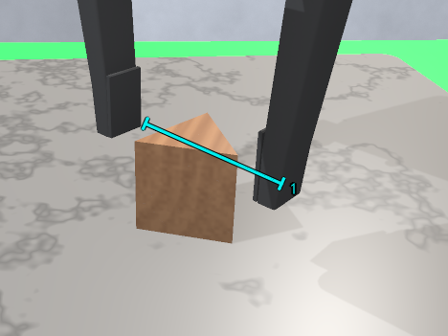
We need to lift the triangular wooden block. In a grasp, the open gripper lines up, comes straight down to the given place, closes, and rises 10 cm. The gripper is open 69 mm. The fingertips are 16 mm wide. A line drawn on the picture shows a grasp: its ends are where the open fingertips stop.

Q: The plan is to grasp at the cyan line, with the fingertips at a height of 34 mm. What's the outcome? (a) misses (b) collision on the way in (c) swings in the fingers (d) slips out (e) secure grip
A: e
